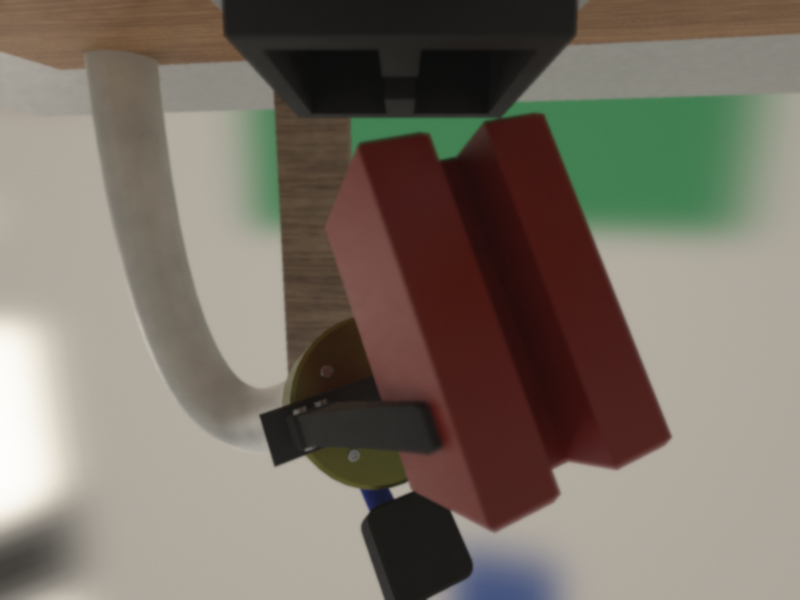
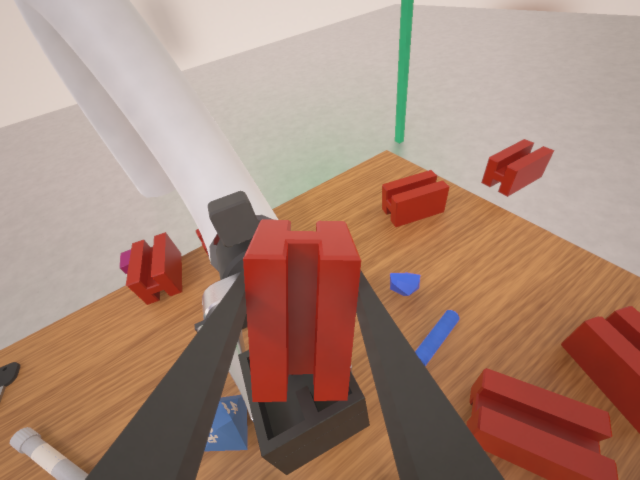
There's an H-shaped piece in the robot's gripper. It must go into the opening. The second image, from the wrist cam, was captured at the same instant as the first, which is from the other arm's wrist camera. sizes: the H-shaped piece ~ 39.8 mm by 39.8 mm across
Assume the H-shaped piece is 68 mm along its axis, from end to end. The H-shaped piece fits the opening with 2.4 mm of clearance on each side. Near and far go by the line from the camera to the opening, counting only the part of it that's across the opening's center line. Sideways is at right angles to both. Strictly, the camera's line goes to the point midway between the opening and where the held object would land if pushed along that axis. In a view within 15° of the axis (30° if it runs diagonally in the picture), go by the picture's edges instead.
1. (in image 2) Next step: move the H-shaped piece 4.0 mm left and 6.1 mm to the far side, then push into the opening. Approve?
No. Tilt the H-shaped piece's tail end 20 degrees left and 13 degrees to the near side, pivoting on its tip. Twist it 20 degrees counterclockwise, as seen from its tail end. Then make that move, and push it straight in.
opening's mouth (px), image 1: [400, 88]
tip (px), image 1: [420, 171]
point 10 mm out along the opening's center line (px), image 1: [400, 139]
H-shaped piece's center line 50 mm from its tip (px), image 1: [497, 386]
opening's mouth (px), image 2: [295, 374]
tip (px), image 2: [301, 366]
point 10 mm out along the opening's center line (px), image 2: [291, 366]
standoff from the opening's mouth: 16.1 mm
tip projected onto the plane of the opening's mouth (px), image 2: [307, 379]
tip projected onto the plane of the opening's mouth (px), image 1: [421, 96]
